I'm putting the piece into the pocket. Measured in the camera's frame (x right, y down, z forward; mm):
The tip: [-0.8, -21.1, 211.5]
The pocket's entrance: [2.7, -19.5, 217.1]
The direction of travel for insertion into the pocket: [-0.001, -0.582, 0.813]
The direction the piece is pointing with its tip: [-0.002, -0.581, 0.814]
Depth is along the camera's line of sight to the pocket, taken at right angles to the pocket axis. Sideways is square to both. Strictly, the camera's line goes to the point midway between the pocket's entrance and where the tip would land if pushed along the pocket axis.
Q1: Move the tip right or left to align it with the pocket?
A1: Right
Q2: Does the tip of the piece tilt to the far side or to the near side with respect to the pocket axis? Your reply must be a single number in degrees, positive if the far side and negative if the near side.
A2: 0
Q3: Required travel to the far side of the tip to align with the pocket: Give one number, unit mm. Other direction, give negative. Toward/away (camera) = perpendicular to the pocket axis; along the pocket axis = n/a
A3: 4.6
